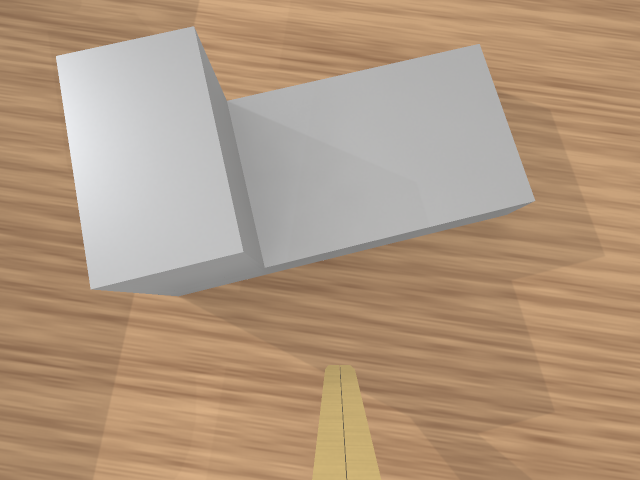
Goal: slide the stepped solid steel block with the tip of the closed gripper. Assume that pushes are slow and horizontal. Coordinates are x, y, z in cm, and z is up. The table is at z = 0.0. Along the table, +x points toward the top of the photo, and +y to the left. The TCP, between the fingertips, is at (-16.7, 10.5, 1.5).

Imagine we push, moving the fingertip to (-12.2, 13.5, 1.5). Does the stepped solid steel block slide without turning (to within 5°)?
No.

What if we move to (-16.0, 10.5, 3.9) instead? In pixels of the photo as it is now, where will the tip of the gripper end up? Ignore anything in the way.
(345, 350)

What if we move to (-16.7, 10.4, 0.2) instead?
(342, 363)

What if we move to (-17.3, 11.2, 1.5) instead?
(316, 393)

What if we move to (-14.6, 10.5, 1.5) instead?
(338, 293)

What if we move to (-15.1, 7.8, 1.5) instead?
(436, 310)

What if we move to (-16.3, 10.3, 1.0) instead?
(346, 350)
